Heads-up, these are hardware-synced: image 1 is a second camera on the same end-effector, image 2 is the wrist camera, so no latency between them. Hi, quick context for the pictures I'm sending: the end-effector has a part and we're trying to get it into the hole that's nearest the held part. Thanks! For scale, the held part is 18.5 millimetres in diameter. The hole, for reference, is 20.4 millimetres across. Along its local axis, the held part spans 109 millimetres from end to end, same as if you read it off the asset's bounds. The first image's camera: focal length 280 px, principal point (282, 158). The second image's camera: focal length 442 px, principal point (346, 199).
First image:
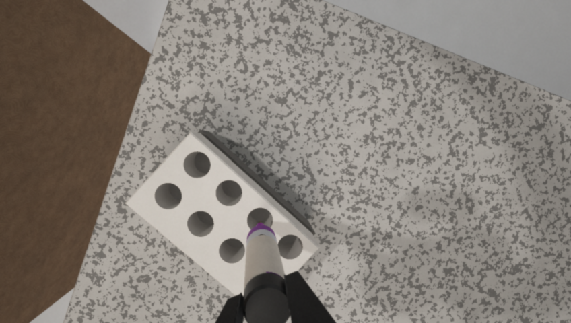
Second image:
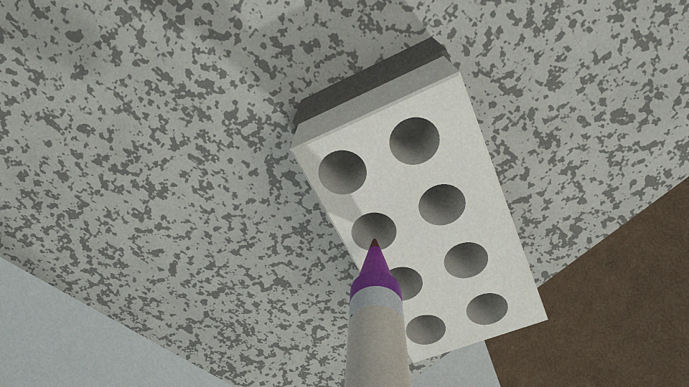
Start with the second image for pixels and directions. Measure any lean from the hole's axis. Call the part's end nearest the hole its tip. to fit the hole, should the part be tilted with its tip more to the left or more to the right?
left
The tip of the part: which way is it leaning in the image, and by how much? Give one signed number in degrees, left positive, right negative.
-2°
